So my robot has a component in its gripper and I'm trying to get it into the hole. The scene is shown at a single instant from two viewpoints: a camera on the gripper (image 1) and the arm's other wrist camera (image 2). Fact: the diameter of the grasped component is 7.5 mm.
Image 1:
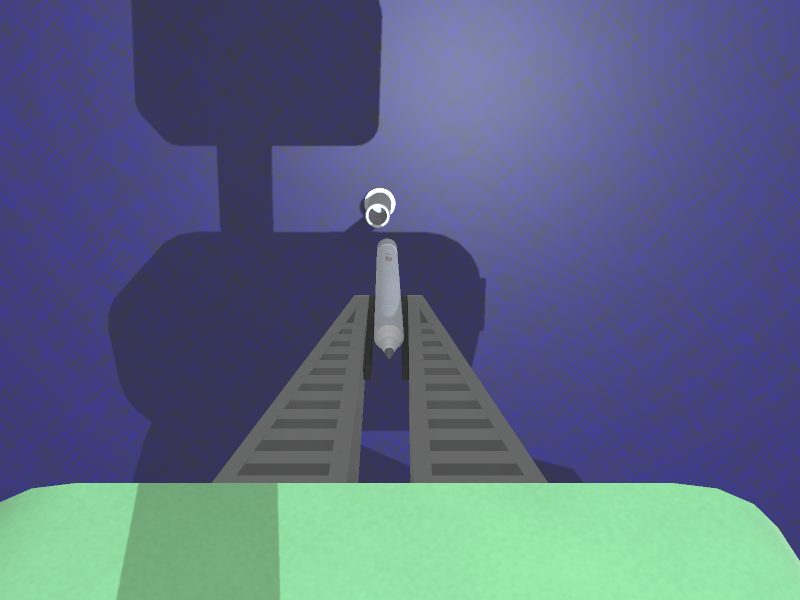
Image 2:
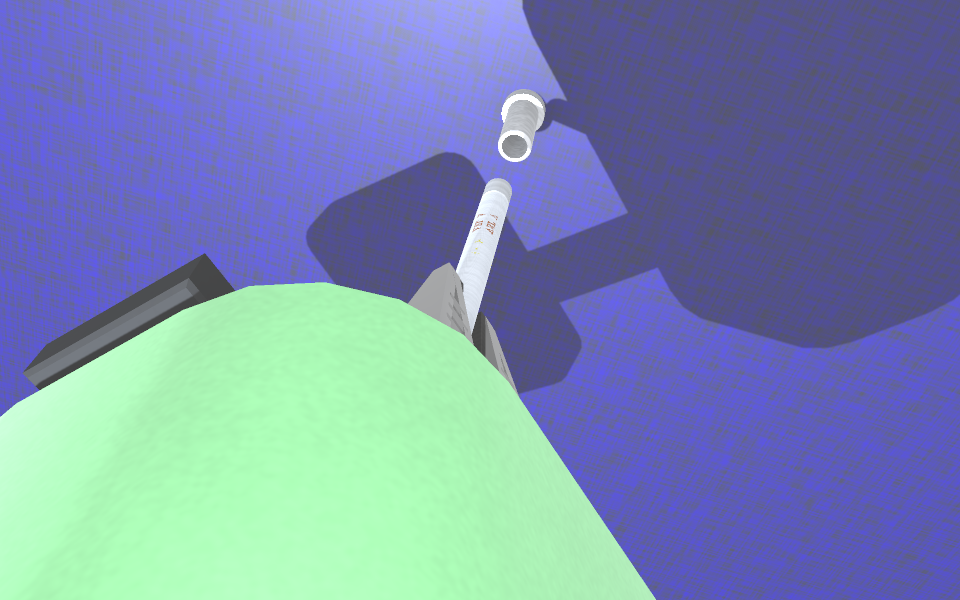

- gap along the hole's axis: 43.6 mm
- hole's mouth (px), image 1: x=377, y=215
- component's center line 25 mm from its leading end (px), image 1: x=387, y=266
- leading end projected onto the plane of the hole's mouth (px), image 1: x=389, y=222
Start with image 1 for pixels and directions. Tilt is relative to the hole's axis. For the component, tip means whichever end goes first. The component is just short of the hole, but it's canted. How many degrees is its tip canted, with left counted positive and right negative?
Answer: +1.6°
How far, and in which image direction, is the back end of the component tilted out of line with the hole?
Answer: 1.6° to the right
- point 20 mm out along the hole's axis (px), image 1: x=375, y=225
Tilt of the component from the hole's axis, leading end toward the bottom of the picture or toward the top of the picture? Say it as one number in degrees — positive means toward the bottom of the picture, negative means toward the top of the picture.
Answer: 0.0
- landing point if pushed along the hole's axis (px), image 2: x=515, y=129
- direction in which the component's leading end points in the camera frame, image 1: [-0.02, -0.33, 0.94]
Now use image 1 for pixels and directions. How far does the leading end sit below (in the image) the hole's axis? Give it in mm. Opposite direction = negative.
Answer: 3.1
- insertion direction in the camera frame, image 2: [0.14, -0.54, 0.83]
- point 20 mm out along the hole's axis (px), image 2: x=507, y=173
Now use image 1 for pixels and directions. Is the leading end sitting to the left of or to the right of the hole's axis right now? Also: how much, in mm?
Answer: 5.1 mm right
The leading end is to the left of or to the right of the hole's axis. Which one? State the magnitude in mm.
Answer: 5.1 mm right
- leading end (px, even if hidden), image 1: x=387, y=247
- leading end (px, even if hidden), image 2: x=499, y=189
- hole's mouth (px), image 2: x=514, y=146
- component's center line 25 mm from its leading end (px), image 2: x=485, y=230
